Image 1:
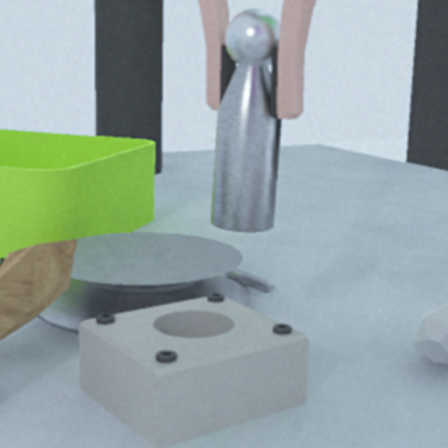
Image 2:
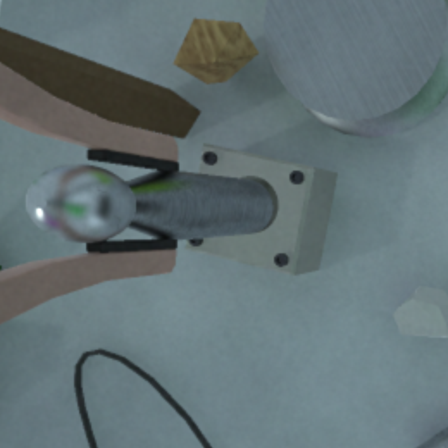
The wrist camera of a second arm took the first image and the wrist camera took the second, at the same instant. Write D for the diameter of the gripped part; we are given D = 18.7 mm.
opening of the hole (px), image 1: (194,323)
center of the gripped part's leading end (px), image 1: (242,225)
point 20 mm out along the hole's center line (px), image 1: (195,256)
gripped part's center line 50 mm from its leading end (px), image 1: (254,52)
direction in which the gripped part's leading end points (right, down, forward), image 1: [-0.09, 0.97, 0.21]
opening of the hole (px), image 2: (251,204)
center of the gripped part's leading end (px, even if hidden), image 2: (246,206)
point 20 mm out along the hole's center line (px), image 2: (213,202)
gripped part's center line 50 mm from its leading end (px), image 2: (101,204)
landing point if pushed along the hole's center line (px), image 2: (291,209)
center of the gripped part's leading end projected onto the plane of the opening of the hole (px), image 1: (239,311)
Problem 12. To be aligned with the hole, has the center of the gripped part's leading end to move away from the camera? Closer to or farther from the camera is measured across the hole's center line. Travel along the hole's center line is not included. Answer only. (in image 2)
yes
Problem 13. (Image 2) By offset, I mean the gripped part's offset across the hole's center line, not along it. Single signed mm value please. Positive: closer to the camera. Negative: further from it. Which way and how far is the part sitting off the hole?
17
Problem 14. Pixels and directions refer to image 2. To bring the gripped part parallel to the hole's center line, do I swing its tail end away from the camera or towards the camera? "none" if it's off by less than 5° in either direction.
none
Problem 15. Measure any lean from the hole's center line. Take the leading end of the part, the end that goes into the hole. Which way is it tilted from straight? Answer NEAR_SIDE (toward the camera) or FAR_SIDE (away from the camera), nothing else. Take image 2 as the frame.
FAR_SIDE
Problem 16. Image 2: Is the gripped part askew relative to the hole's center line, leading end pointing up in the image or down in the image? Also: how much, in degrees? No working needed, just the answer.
up, 1°
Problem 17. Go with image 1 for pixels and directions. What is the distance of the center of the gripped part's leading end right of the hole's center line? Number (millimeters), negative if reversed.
+13
